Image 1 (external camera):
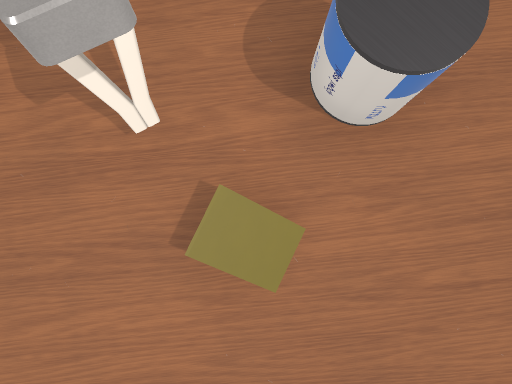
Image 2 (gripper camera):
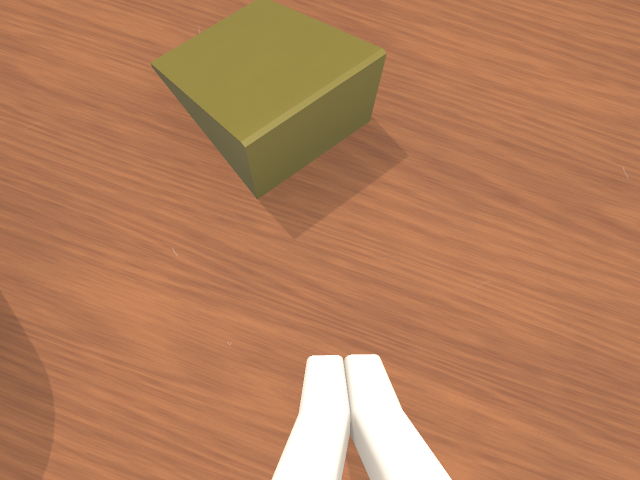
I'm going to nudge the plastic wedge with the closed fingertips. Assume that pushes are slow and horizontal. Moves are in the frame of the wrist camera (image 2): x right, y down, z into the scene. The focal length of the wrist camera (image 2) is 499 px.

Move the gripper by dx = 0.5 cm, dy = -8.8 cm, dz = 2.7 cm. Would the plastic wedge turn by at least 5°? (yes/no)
yes
